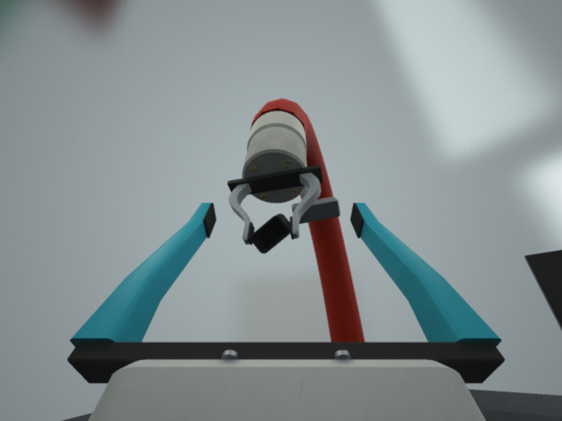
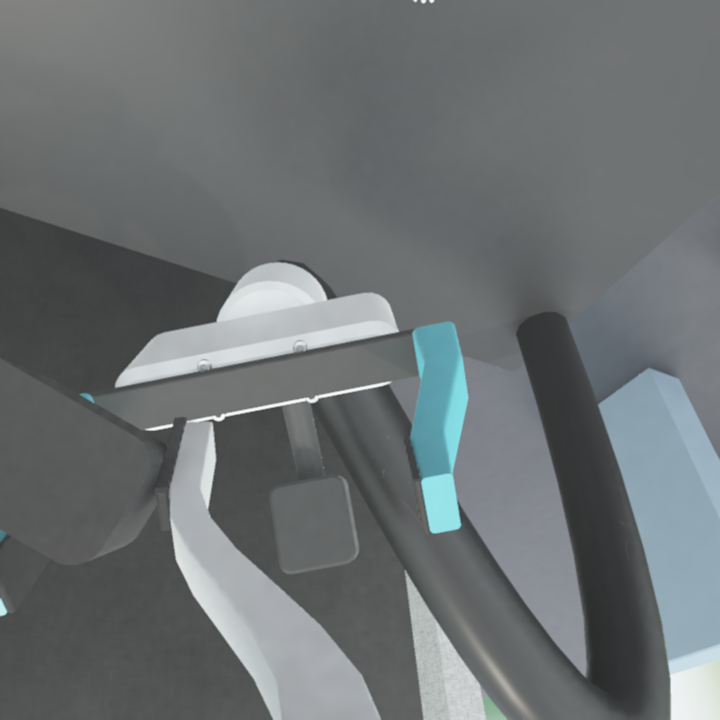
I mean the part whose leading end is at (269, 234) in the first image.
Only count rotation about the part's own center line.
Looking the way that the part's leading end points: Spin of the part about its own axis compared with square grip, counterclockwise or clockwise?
Clockwise
